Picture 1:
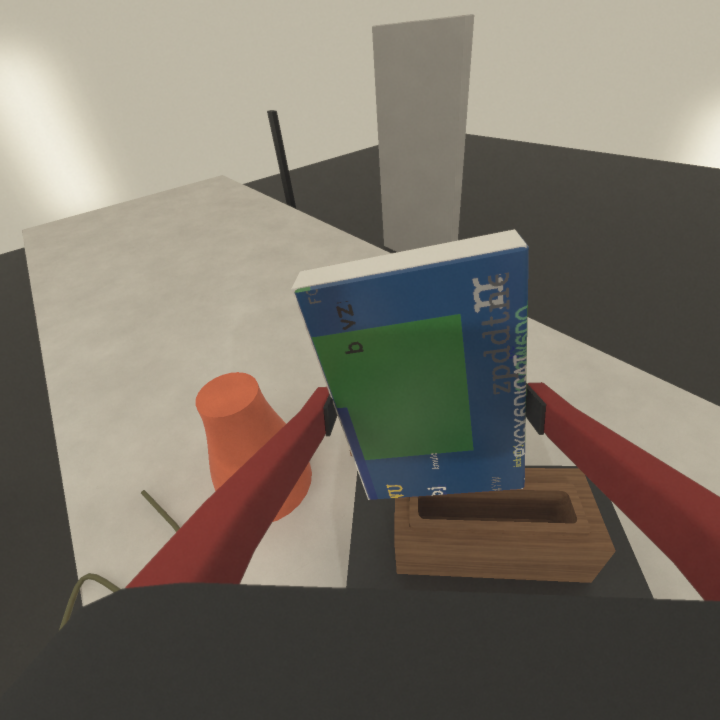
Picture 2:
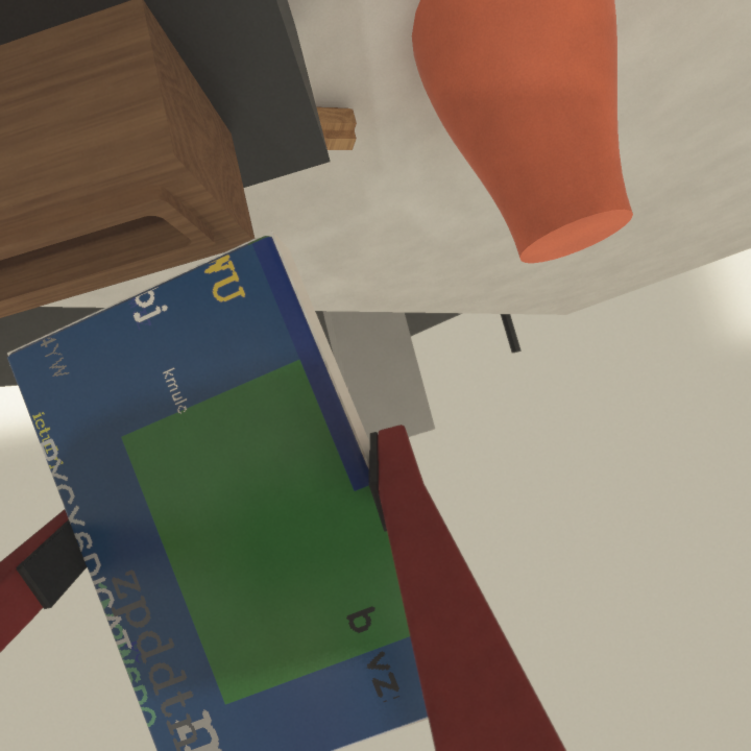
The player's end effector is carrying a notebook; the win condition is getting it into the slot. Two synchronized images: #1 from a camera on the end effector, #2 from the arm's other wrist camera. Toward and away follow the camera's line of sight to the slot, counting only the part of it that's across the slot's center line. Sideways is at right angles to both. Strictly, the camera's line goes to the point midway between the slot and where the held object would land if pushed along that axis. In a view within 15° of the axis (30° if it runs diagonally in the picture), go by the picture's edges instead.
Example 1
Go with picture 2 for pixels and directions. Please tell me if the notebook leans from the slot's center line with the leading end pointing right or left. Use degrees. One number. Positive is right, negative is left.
-9
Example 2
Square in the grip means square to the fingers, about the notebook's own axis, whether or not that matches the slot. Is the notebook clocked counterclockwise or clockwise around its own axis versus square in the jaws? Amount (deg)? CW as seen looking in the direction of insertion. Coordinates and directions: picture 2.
0°
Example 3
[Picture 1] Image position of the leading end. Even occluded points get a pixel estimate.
(442, 482)
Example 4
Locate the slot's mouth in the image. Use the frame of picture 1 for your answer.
(493, 504)
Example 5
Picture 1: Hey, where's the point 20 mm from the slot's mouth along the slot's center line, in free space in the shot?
(498, 484)
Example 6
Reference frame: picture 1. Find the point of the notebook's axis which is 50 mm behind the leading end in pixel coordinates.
(430, 415)
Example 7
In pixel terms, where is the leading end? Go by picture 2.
(152, 300)
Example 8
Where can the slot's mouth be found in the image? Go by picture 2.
(42, 270)
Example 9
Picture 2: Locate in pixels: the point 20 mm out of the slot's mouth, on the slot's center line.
(53, 337)
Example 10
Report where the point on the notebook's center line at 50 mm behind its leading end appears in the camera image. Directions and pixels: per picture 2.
(218, 465)
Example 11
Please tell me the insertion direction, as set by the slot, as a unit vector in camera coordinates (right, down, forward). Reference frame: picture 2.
[-0.24, -0.96, 0.11]
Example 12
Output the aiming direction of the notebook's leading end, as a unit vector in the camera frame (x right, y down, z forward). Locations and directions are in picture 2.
[-0.39, -0.92, 0.04]
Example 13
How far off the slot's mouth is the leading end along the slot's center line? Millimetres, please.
15.9 mm
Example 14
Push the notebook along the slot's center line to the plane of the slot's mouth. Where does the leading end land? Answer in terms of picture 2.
(142, 247)
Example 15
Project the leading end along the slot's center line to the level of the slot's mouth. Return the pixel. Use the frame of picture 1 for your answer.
(441, 497)
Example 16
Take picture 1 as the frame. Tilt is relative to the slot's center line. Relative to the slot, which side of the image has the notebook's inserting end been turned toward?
Right
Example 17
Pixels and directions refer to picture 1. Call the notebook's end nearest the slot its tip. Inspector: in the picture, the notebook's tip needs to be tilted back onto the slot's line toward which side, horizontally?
Left
